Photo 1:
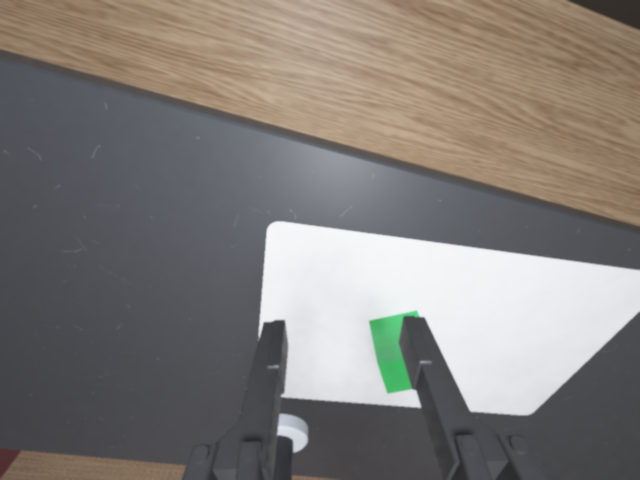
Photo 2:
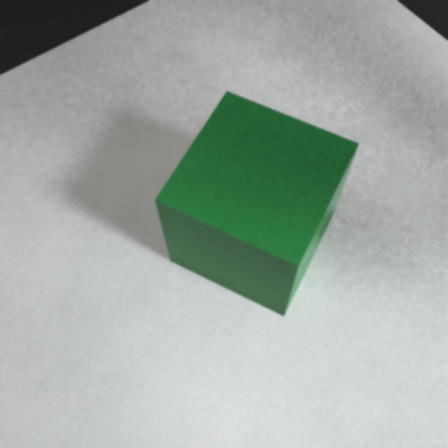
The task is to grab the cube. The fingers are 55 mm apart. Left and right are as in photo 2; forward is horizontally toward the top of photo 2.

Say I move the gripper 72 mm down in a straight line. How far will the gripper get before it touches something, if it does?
All the way
